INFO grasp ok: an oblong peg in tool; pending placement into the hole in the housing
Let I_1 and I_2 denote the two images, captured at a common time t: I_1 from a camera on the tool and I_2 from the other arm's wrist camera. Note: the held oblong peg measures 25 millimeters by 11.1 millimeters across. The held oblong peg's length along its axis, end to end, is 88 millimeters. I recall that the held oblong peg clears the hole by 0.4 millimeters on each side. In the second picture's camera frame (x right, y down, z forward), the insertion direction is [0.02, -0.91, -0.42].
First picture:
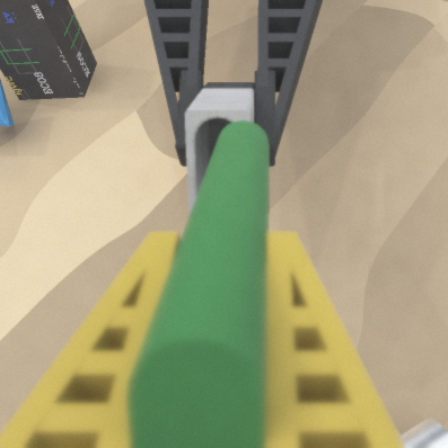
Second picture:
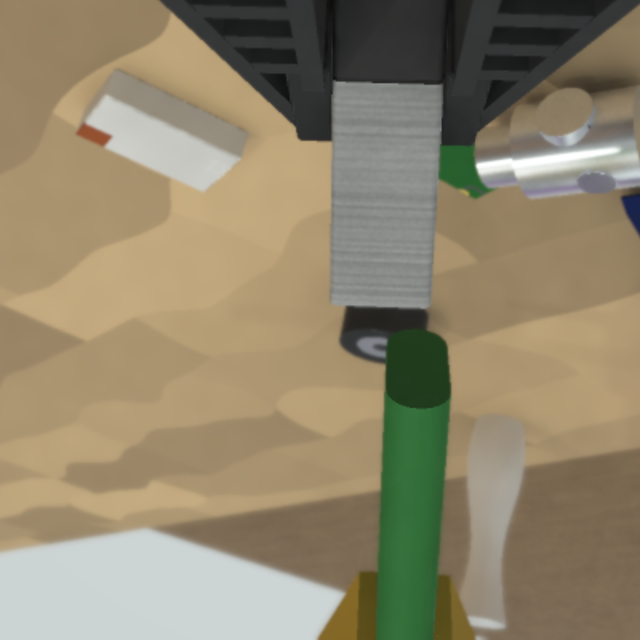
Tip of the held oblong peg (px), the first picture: [243, 176]
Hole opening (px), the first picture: [218, 168]
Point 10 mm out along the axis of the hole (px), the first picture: [215, 180]
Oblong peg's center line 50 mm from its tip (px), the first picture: [228, 274]
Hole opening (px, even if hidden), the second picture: [381, 262]
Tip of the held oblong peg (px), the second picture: [417, 366]
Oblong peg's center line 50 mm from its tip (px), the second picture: [405, 581]
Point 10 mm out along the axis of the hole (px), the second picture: [379, 313]
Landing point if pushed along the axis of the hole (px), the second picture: [422, 273]
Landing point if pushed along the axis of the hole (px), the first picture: [246, 155]
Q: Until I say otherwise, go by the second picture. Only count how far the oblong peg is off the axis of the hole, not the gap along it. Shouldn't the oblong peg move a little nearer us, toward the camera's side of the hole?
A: No
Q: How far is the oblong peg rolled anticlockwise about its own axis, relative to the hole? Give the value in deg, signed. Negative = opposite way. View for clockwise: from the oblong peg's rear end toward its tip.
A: 0
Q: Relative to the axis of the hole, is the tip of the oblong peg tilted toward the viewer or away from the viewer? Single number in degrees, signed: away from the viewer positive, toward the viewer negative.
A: 0
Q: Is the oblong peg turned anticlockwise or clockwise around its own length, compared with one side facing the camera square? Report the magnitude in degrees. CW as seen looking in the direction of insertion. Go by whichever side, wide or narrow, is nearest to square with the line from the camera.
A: Clockwise, 3 degrees
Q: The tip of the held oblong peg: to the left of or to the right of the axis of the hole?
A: Right
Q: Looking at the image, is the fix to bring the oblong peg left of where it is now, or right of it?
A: The fix is to bring it left.
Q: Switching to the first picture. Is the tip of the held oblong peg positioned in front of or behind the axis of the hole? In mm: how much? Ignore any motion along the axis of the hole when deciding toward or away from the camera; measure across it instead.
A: In front, 5.0 mm
